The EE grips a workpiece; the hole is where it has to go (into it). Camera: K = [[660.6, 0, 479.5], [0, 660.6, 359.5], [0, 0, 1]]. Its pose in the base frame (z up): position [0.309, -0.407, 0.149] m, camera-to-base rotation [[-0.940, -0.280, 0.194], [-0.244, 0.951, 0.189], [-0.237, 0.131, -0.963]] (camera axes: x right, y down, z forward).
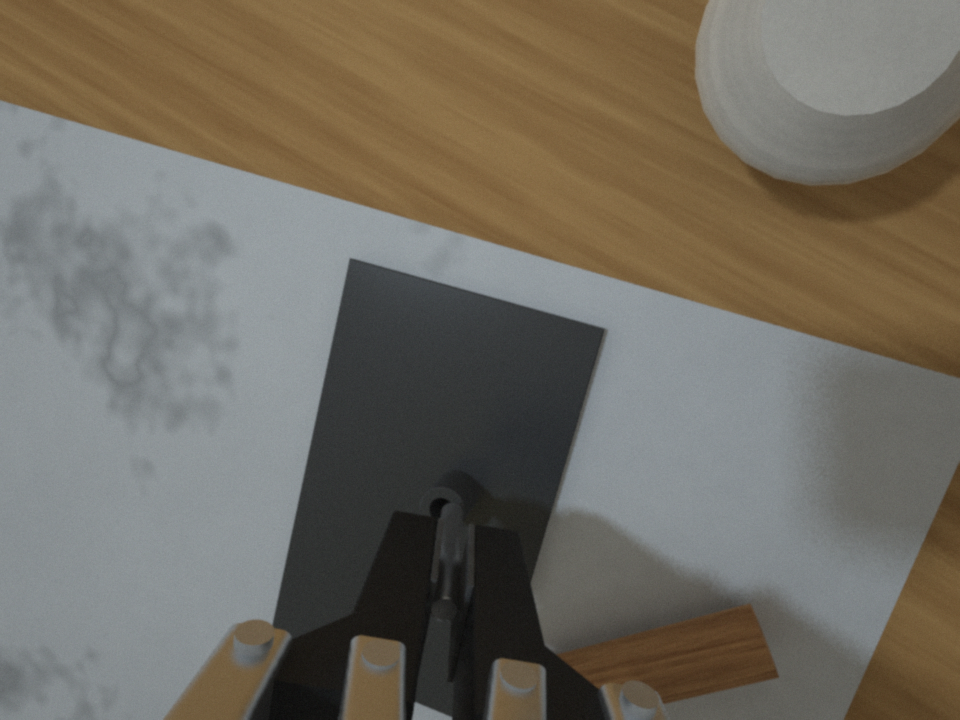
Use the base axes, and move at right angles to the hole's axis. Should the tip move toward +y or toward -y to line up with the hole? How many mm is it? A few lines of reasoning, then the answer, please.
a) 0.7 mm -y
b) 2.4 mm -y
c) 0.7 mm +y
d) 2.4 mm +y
Move to the right ≈ -3.7 mm, along [-0.97, -0.25, 0.00]
Move toward the bottom of the picture ≈ 1.5 mm, along [-0.25, 0.97, 0.00]
y: -3.7 × -0.25 + 1.5 × 0.97 = 2.4 mm
=> d
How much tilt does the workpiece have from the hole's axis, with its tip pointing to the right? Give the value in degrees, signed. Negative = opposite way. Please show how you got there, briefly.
Tip at [452, 512]
30 mm back along its center line: [445, 598]
If it were straight, that would be at [403, 574]
The difference has a component of 40.2 px to the right
At about 5.69 px/mm, that's 40.2 / 5.69 = 7.1 mm
Its tail end leans asin(7.1 / 30) = 14° that way, so its tip points to the left
=> -14
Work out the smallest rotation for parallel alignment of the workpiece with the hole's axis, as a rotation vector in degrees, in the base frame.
[4, 15, 0]
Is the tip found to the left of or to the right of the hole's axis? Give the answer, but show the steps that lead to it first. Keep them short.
Tip at [452, 512], hole at [441, 510]
Gap along the axis ≈ 4.3 mm
Pushed straight in, it lands at [457, 505]
Its miss has a component of 16.2 px to the right
Scale that way ≈ 4.4 px/mm
Offset = 16.2 / 4.4 = 3.7 mm
=> right
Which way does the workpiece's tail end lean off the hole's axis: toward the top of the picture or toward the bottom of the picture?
down
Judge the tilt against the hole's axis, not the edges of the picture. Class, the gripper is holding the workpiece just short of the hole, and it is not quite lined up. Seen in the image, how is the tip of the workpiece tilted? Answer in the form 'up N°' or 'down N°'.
up 7°
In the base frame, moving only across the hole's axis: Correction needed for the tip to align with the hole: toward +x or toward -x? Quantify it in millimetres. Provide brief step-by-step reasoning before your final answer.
Move to the right ≈ -3.7 mm, along [-0.97, -0.25, 0.00]
Move toward the bottom of the picture ≈ 1.5 mm, along [-0.25, 0.97, 0.00]
x: -3.7 × -0.97 + 1.5 × -0.25 = 3.2 mm
=> 3.2 mm +x
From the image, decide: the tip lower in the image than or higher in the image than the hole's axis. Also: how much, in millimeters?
1.5 mm higher
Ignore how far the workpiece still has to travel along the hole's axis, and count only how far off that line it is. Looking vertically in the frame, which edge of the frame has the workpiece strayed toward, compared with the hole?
The top edge
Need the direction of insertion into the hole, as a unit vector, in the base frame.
[0.00, 0.00, -1.00]
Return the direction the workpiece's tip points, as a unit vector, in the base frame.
[0.26, -0.06, -0.96]
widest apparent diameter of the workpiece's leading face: 22 px
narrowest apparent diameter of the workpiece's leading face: 20 px
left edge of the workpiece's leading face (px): [441, 512]
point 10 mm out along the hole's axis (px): [427, 527]
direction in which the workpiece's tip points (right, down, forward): [0.00, -0.26, 0.97]
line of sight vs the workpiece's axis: 28 degrees
